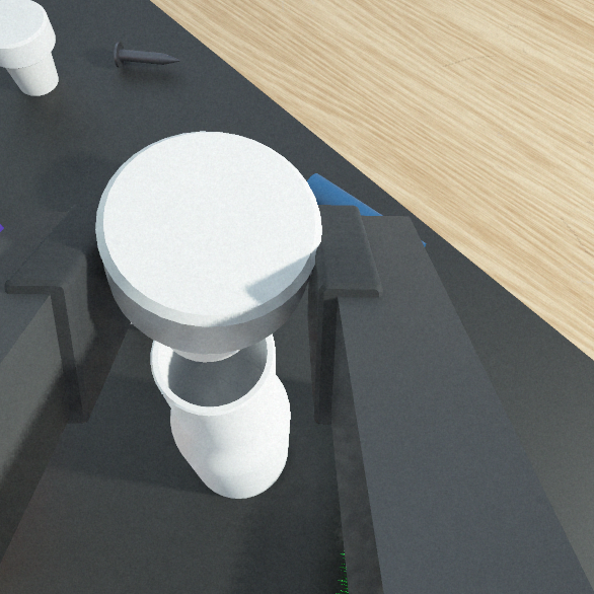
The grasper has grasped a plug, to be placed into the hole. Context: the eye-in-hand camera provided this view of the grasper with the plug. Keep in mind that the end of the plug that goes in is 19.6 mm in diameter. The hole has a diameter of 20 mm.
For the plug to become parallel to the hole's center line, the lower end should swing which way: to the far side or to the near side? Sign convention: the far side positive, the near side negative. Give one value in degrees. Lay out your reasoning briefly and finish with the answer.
If it were straight, the plug would be seen about 23° from end-on
It's seen about 21° from end-on
Its rear end leans 23 - 21 = 2° to the near side, so its lower end points to the far side
Answer: -2
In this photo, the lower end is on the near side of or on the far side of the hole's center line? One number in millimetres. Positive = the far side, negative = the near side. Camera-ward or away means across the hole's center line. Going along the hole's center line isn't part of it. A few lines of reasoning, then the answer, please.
Lower end at [207, 314], hole at [213, 352]
Gap along the axis ≈ 12.4 mm
Pushed straight in, it lands at [214, 339]
Its miss has a component of 11.8 px to the far side
Scale that way ≈ 5.13 px/mm
Offset = 11.8 / 5.13 = 2.3 mm
Answer: 2.3
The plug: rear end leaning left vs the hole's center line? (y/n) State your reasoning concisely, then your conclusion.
Lower end at [207, 314]
30 mm back along its center line: [211, 226]
If it were straight, that would be at [182, 222]
The difference has a component of 26.6 px right
At about 8.12 px/mm, that's 26.6 / 8.12 = 3.3 mm
Its rear end leans asin(3.3 / 30) = 6° that way, so its lower end points left
Answer: No
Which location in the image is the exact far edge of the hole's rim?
[199, 304]
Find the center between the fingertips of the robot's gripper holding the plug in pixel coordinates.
[219, 263]
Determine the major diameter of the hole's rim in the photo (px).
111 px
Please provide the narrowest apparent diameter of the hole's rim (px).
103 px
